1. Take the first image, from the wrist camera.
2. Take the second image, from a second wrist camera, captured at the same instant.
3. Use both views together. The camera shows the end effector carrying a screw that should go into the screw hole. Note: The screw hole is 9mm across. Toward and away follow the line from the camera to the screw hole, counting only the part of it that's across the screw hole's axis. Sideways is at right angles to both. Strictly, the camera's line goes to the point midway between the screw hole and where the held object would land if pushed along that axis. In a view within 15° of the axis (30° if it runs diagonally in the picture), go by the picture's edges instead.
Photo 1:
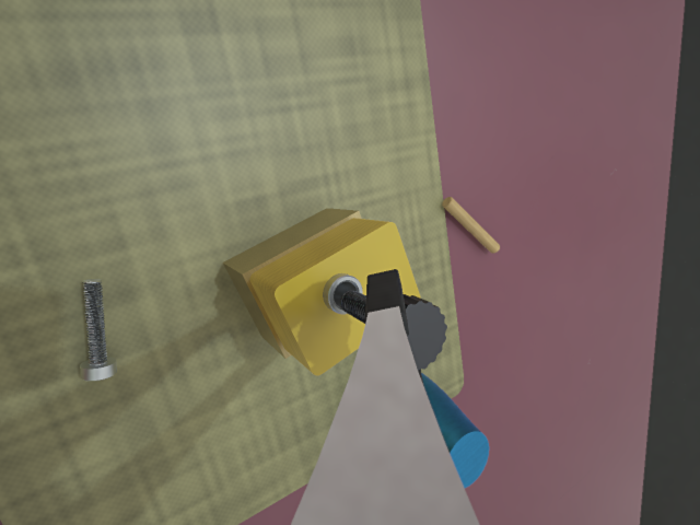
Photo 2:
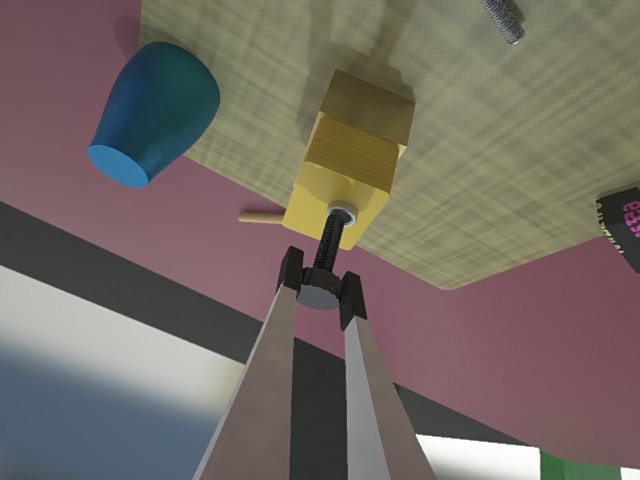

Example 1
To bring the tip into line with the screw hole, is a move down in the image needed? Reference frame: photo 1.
No
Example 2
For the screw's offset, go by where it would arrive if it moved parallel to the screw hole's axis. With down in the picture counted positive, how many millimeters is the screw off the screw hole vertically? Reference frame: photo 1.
1 mm
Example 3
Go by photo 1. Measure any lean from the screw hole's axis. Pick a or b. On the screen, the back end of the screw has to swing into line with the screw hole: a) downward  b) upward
b
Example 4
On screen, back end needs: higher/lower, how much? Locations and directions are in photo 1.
Higher, 2°
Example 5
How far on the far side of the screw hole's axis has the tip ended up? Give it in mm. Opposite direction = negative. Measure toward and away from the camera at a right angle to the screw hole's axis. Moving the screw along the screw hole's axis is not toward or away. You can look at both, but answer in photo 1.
+1
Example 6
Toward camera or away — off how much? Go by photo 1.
1 mm away from the camera.
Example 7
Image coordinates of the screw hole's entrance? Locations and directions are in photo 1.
x=346, y=295
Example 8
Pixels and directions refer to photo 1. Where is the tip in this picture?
x=350, y=301
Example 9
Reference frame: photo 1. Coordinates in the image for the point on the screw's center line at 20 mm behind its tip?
x=381, y=318
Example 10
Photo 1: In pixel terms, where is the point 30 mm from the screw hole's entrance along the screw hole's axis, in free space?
x=400, y=318
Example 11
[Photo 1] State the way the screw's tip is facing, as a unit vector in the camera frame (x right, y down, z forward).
[-0.46, -0.17, 0.87]
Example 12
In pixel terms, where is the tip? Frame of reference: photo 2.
x=336, y=219
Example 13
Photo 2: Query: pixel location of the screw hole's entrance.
x=340, y=218
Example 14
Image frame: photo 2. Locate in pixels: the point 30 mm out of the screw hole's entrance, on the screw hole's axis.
x=322, y=280
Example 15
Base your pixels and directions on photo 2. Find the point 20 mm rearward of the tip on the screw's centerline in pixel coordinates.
x=325, y=259
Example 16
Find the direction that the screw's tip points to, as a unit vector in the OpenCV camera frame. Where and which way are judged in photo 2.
[0.24, -0.80, 0.55]
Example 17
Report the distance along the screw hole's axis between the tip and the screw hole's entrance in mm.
2 mm
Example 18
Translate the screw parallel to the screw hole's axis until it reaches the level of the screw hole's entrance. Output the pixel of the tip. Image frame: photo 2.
x=337, y=216
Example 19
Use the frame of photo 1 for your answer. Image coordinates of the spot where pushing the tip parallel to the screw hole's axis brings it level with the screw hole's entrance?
x=347, y=299
